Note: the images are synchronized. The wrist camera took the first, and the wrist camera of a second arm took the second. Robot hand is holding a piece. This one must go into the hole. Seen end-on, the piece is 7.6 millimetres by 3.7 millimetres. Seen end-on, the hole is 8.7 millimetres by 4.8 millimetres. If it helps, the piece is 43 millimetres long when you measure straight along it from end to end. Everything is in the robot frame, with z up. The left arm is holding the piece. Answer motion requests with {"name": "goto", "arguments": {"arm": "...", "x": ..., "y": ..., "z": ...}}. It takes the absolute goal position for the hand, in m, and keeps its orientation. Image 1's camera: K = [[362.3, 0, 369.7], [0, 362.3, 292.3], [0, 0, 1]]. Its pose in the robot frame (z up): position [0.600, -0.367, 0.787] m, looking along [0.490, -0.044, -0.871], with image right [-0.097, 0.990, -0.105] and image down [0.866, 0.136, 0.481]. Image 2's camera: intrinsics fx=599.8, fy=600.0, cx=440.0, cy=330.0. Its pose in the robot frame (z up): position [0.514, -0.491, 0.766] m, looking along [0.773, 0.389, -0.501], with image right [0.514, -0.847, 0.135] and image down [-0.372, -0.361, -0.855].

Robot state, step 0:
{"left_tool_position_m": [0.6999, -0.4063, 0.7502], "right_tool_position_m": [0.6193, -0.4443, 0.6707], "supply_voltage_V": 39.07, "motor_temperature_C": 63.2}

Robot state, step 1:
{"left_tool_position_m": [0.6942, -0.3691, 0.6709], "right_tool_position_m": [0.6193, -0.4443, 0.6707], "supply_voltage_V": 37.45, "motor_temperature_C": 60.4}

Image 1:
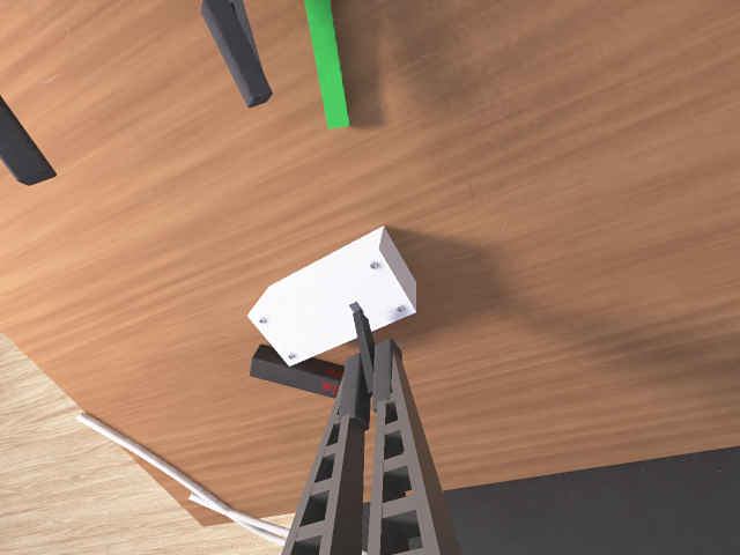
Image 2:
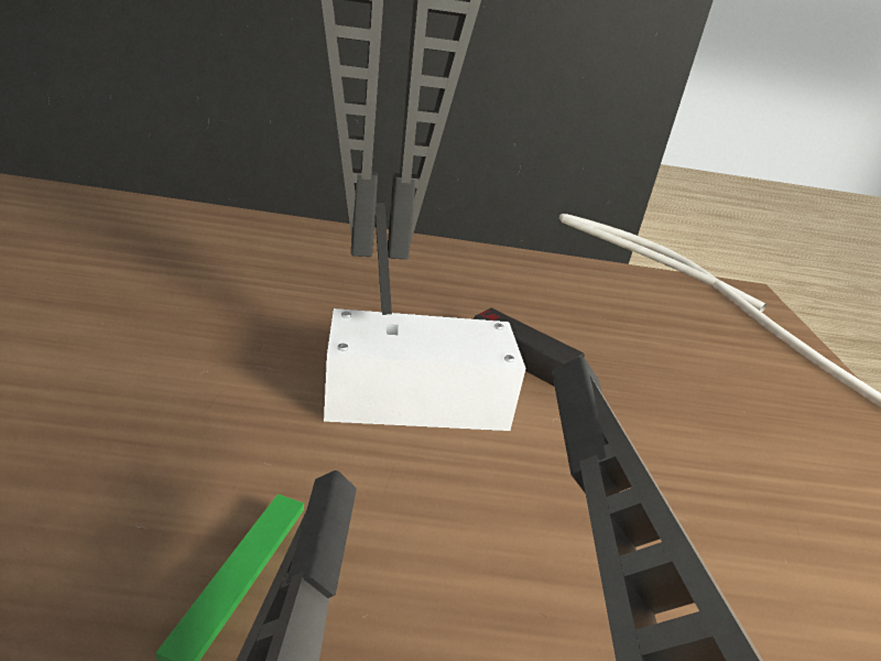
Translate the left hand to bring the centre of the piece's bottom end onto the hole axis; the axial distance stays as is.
{"name": "goto", "arguments": {"arm": "left", "x": 0.6959, "y": -0.3715, "z": 0.6709}}
